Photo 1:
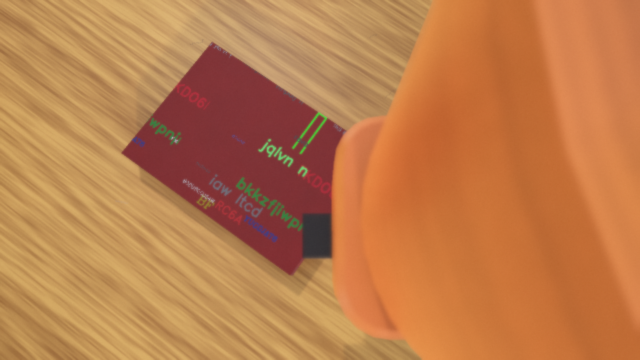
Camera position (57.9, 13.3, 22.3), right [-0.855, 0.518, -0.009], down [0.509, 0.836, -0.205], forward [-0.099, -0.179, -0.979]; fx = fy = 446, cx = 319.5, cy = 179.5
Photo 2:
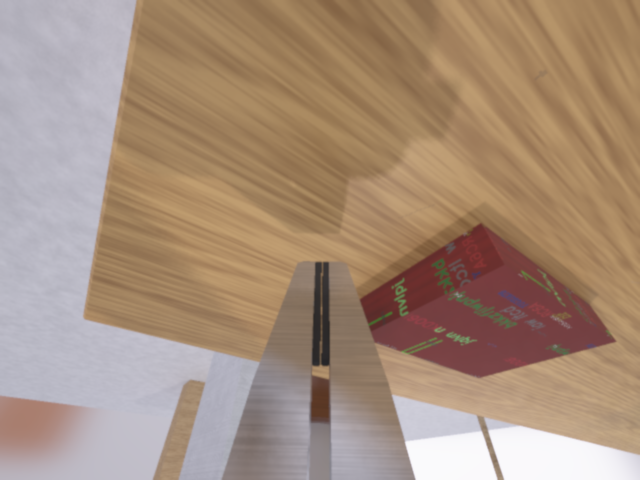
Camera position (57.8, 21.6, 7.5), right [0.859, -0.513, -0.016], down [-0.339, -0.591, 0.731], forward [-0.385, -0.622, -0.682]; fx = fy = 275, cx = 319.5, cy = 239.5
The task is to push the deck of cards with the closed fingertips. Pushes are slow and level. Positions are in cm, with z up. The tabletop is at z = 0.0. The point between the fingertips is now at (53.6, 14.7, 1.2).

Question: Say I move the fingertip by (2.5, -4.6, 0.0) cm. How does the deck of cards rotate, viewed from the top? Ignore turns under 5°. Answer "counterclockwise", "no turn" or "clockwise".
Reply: no turn
